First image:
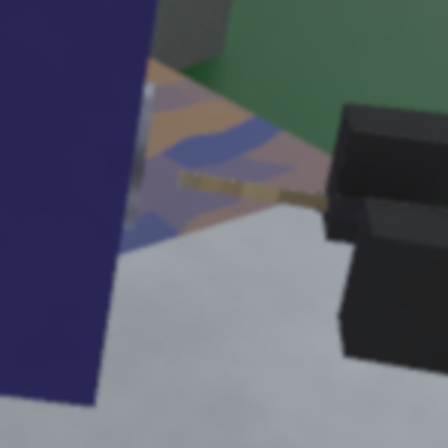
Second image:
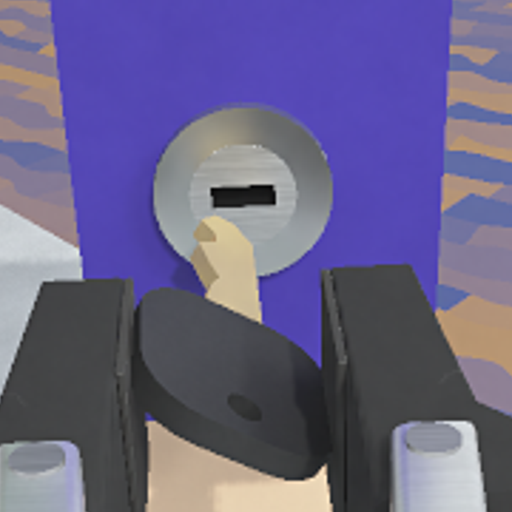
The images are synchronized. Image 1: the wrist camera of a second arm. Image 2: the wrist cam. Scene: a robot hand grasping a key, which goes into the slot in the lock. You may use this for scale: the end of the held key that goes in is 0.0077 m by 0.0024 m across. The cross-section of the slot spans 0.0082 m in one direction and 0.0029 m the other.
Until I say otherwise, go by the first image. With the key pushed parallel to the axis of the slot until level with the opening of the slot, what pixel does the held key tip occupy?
[141, 173]

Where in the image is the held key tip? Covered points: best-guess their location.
[179, 178]

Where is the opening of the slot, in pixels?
[143, 155]

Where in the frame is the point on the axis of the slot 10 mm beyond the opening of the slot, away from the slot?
[206, 163]

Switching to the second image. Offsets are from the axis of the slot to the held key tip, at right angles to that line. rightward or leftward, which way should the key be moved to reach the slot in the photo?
rightward

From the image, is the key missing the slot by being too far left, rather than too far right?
Yes

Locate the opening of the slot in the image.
[243, 196]

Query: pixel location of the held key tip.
[218, 226]

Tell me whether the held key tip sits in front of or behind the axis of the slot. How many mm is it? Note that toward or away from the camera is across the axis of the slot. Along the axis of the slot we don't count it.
behind, 1.3 mm

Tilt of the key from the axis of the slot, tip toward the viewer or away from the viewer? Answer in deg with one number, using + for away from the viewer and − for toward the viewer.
-3

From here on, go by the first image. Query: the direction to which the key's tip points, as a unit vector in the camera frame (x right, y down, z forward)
[-0.98, -0.19, -0.08]

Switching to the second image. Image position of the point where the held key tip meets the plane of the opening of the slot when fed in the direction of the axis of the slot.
[218, 207]

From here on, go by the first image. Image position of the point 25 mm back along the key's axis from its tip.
[335, 205]

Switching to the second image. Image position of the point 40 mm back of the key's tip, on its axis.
[235, 411]

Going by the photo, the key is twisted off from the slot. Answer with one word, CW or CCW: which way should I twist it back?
CCW

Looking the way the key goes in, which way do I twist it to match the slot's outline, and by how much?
Counterclockwise, 31°

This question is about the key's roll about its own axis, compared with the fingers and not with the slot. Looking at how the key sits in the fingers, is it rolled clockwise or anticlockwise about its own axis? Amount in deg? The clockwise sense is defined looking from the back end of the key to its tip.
clockwise, 31°
